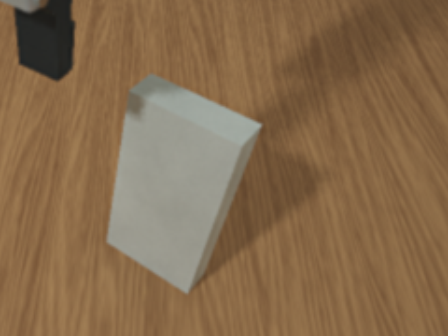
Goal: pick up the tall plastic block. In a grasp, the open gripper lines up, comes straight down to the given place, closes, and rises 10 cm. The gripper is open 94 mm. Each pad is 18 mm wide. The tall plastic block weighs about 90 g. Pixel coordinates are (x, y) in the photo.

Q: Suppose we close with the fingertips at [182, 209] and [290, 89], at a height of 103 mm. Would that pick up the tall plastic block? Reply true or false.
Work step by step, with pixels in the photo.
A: Way in: clear.
The fingers overlap it by 4 mm from their tips.
Width at the pads: 16 mm
Once gripped, the pads press on it head-on.
Weight: about 90 g
Center of mass: [170, 193], 22 mm horizontally from the middle of where it's gripped
The pads can hold that.
Answer: true
